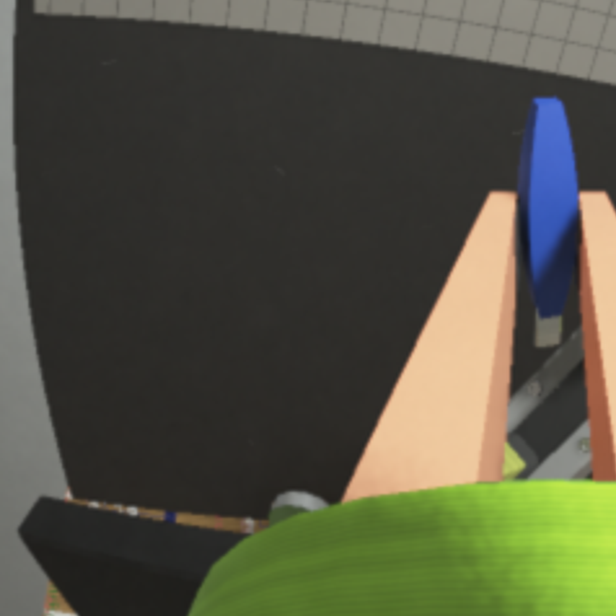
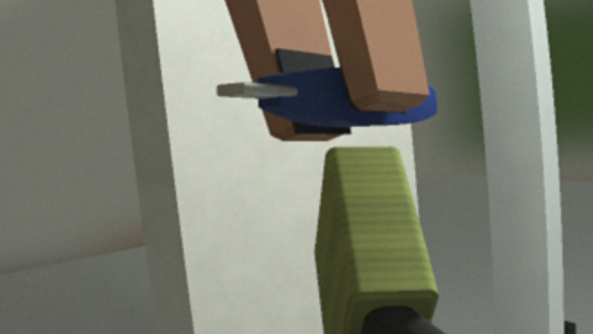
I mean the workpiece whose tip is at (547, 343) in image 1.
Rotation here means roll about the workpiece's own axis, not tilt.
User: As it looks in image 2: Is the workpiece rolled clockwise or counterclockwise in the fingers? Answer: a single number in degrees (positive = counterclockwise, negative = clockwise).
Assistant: -16
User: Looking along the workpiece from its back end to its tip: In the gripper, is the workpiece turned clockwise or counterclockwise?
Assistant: counterclockwise
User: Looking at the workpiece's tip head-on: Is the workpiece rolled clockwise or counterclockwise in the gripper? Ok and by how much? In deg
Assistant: clockwise, 16 degrees
